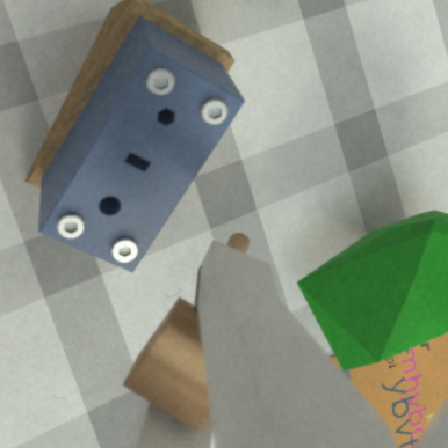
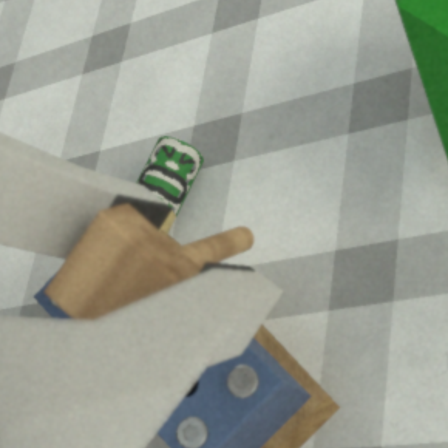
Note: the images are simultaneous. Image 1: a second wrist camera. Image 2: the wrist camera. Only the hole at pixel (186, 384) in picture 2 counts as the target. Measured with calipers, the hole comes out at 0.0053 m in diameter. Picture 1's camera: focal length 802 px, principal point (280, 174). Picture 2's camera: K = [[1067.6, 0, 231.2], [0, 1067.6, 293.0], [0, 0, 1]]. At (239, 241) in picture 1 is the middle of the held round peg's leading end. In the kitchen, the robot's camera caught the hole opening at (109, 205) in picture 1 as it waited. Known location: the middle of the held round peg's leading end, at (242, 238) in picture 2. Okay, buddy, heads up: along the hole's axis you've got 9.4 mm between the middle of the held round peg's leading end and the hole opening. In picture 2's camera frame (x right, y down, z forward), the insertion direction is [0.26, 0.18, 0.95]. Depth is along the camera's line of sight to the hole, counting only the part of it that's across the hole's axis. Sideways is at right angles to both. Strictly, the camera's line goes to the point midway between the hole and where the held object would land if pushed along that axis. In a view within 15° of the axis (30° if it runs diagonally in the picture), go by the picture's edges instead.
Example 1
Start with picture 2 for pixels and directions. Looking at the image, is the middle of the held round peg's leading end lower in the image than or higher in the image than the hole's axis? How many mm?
30.2 mm higher
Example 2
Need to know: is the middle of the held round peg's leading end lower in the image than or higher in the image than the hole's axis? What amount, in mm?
30.2 mm higher
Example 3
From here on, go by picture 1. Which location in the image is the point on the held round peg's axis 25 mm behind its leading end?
(218, 293)
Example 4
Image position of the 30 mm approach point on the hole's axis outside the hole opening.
(117, 270)
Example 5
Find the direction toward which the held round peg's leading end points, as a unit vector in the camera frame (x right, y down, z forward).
[0.13, -0.36, 0.92]
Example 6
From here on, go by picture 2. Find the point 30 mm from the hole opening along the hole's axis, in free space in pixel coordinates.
(135, 366)
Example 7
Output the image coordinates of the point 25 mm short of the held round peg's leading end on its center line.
(191, 257)
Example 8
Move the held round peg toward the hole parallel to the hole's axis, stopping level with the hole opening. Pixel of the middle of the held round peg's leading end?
(254, 249)
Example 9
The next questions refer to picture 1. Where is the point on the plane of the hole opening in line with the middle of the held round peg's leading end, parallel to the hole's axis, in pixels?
(232, 223)
